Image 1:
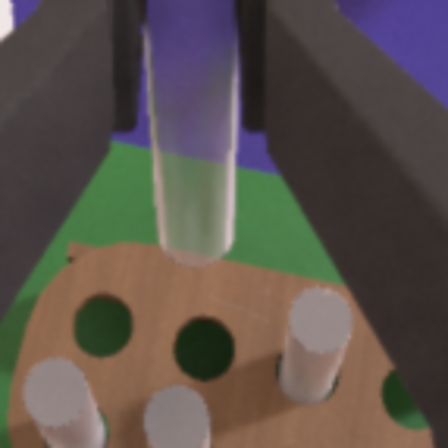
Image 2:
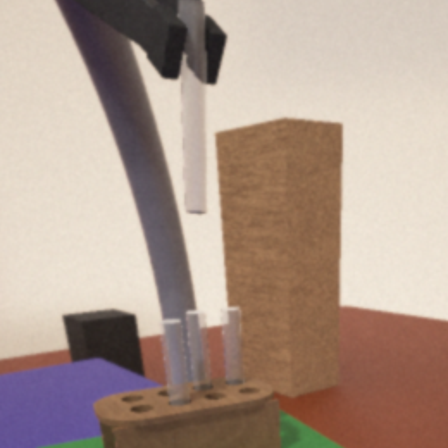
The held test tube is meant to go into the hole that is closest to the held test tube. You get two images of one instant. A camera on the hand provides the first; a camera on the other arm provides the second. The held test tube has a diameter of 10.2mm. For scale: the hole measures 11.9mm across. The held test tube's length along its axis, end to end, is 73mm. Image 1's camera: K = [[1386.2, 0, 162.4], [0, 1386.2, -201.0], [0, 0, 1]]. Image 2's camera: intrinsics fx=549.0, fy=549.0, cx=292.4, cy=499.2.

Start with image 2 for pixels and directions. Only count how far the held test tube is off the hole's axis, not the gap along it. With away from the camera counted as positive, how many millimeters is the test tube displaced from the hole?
3 mm
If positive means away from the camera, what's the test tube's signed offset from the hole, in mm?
+3 mm
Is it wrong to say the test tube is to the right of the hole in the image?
Yes
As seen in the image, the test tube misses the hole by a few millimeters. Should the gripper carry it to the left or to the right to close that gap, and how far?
To the right, 1 mm
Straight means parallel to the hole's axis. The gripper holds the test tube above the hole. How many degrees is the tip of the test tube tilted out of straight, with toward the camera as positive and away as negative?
-8°
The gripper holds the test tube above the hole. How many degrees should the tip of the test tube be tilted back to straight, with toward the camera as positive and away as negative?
+8°
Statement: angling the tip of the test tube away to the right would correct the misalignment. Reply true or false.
true
